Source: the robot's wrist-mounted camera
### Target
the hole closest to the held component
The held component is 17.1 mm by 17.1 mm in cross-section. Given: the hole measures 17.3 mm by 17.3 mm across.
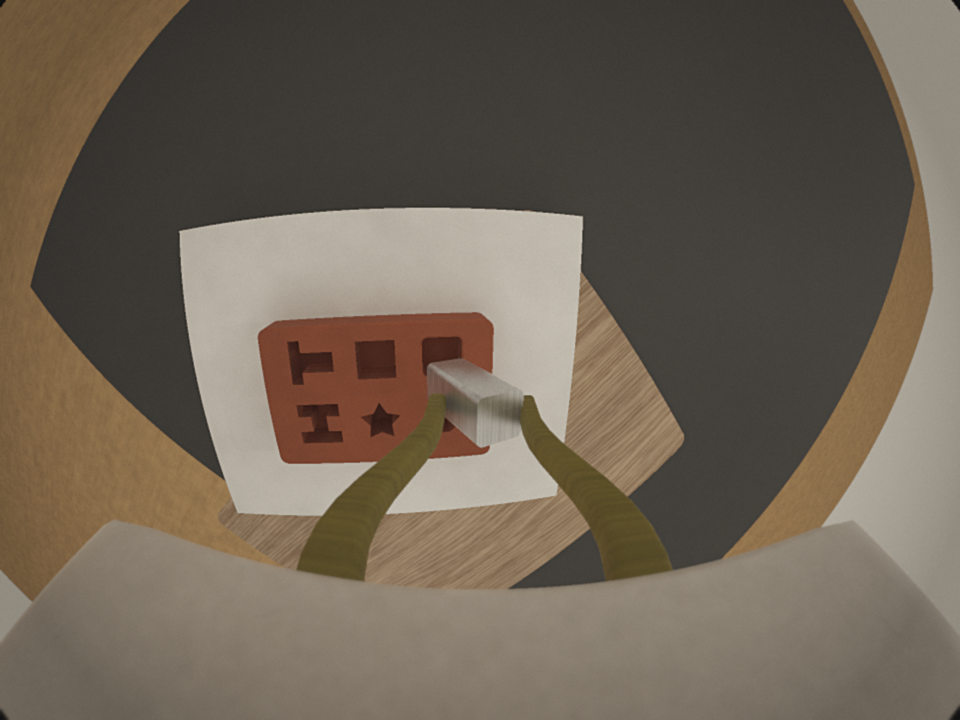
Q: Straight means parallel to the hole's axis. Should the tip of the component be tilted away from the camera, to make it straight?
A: Yes
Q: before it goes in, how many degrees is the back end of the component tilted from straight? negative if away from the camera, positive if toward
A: -6°
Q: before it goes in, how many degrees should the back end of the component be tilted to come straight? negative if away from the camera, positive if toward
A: +6°
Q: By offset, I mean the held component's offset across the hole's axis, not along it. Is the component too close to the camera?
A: No.
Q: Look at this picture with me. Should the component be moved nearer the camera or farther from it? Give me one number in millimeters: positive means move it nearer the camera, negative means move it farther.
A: +5.0 mm
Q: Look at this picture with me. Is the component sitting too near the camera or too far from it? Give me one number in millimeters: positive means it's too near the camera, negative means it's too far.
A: -5.0 mm
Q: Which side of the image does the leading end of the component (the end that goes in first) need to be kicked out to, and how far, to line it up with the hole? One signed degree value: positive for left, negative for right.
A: -19°
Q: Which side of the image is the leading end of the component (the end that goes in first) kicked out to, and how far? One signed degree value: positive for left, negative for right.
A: 19°
